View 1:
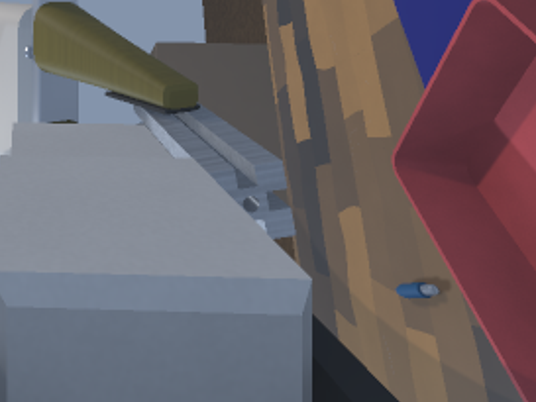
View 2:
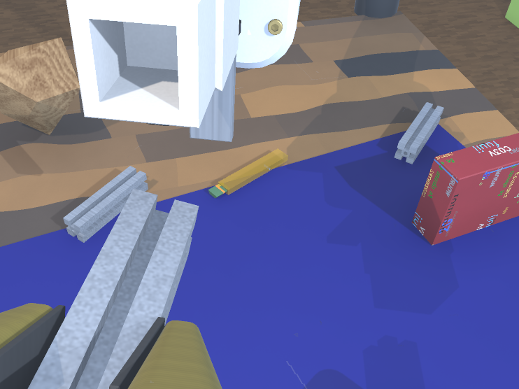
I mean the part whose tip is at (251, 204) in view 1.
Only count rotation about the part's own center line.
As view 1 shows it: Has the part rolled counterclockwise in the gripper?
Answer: yes
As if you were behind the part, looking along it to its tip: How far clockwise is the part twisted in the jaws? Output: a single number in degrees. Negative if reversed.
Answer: 10
